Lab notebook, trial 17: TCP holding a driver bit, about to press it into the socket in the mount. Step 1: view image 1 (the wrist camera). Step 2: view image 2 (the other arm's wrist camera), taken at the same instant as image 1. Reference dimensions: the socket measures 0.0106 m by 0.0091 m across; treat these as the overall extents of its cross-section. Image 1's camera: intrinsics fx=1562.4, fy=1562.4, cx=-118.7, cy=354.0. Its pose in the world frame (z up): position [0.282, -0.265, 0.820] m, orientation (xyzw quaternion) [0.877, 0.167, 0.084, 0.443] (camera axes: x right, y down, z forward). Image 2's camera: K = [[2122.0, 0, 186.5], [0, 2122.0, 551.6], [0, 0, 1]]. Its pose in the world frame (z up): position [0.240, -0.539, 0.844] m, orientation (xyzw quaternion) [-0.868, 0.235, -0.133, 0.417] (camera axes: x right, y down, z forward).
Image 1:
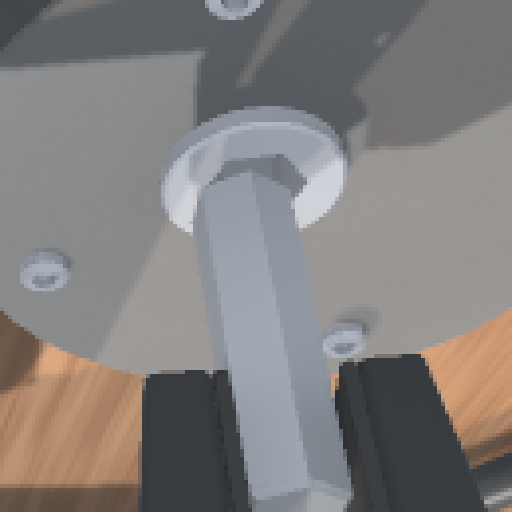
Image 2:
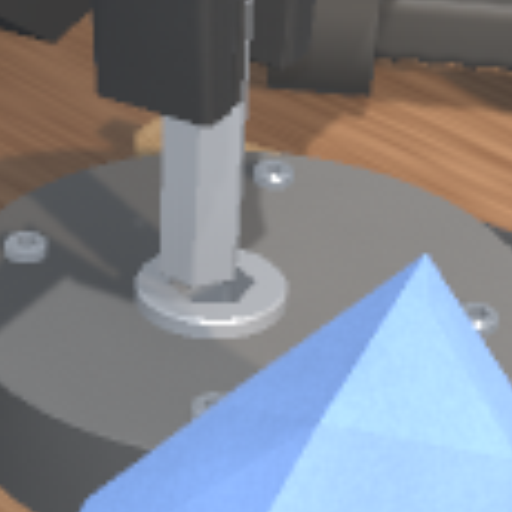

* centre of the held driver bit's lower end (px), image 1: (239,201)
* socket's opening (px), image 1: (254,188)
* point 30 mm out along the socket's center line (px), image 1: (303,443)
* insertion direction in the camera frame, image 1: [0.00, -0.81, 0.59]
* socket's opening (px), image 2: (211,281)
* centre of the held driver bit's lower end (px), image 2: (198,269)
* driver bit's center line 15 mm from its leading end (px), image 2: (203,153)
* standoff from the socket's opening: 2.2 mm
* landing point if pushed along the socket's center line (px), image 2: (197,286)
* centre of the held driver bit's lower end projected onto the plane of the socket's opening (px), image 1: (236,184)
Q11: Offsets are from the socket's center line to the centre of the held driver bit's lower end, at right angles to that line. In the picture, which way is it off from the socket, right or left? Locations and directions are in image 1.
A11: left
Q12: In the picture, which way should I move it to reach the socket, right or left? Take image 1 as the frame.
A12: right
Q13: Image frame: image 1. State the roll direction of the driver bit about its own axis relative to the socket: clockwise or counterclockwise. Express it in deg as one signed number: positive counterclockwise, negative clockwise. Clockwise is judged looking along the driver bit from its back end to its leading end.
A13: 18.4
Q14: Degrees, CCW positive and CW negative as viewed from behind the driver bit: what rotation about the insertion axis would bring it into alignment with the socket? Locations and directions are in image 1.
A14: -18.4°
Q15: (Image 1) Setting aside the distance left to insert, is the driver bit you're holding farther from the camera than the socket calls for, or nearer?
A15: Nearer
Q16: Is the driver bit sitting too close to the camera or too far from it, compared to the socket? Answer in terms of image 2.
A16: Too close
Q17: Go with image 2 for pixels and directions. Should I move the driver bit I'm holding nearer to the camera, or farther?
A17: I should move it farther.
